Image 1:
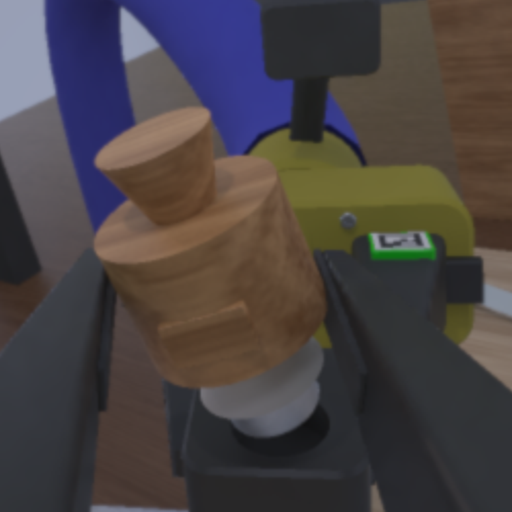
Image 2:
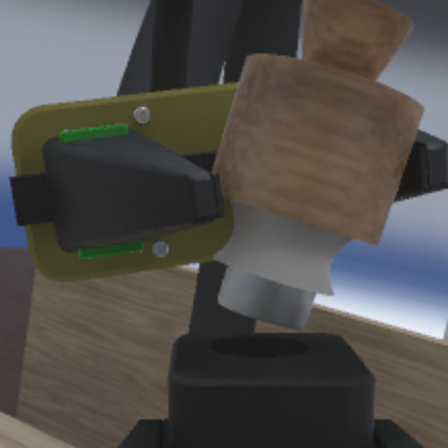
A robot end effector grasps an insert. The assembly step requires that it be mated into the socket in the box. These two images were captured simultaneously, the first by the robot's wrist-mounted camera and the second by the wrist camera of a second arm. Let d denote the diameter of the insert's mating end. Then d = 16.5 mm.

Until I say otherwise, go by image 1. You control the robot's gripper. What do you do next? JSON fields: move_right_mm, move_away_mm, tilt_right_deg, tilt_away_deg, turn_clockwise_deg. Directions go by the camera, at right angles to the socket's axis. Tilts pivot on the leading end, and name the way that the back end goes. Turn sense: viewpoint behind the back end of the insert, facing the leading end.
{"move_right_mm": 0.4, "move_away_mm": 1.7, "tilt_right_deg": 17, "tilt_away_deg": 1, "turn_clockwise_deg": 0}
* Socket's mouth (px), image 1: (279, 422)
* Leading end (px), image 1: (275, 404)
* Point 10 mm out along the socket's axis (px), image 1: (276, 376)
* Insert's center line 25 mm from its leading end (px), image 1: (222, 290)
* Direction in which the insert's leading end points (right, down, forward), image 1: [0.40, 0.86, 0.32]
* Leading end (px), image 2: (260, 315)
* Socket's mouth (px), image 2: (258, 345)
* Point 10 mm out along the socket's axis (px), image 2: (259, 290)
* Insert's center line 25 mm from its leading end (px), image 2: (303, 180)
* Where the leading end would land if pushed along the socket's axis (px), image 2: (259, 343)
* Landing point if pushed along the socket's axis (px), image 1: (277, 428)
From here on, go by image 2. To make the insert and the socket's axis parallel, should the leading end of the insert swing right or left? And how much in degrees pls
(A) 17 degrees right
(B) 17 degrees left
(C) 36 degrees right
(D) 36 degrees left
A
